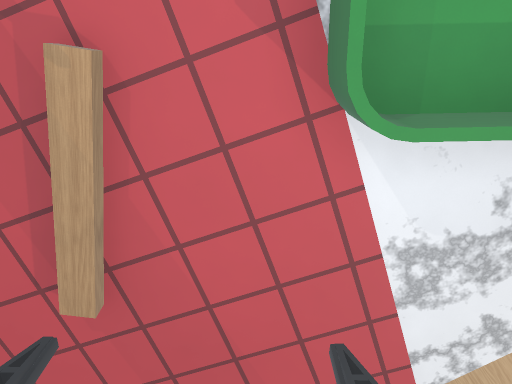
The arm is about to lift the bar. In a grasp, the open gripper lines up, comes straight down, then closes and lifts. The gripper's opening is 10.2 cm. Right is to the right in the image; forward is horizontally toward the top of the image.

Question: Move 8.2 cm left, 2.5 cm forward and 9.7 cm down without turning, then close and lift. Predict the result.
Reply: It's held firmly, and lifts cleanly.

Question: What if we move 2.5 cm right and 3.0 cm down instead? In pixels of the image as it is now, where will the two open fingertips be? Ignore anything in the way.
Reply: [147, 291] and [370, 297]

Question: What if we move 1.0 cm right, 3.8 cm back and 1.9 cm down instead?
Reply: [118, 373] and [337, 378]

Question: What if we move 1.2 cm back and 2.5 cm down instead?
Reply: [92, 321] and [316, 326]

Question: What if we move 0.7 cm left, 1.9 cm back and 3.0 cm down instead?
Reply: [83, 325] and [299, 330]

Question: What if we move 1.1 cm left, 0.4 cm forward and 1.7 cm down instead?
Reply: [50, 303] and [296, 309]

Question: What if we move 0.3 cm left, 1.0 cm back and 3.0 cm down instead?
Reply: [89, 309] and [308, 315]
